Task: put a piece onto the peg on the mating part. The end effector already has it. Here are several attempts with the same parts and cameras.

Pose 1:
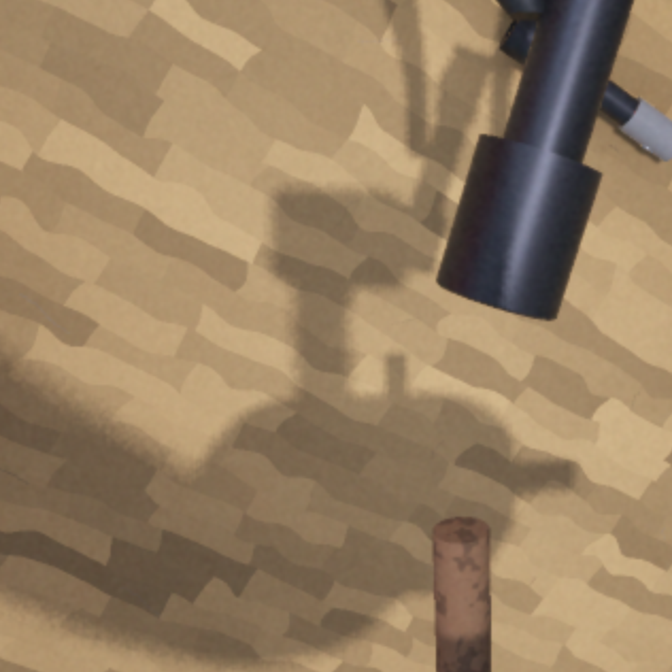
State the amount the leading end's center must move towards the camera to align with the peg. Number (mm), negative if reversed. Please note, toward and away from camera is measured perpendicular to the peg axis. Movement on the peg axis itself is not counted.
4

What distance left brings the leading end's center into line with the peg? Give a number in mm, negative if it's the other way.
4
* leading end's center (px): [495, 301]
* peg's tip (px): [461, 529]
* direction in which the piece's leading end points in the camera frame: [-0.30, 0.95, 0.12]

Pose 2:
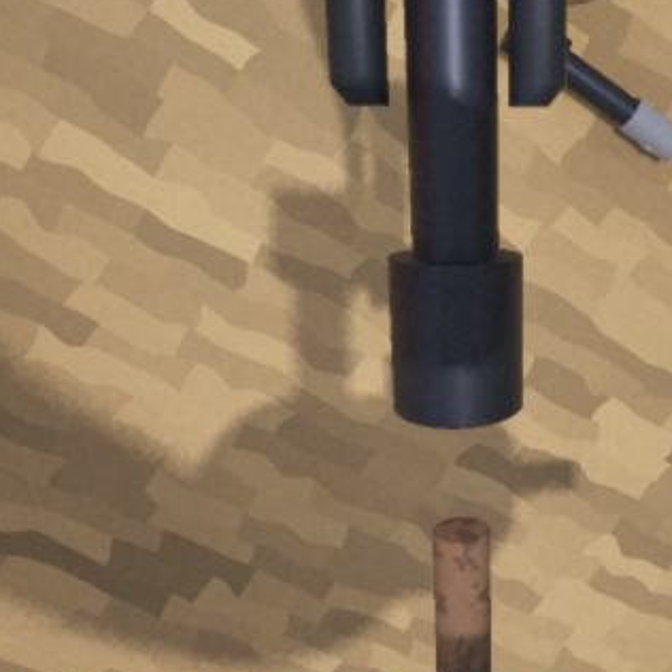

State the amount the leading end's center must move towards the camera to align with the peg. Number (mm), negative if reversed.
0

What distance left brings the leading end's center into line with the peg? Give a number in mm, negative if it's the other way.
0
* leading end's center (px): [458, 407]
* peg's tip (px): [461, 529]
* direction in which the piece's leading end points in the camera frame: [0.00, 0.97, 0.23]
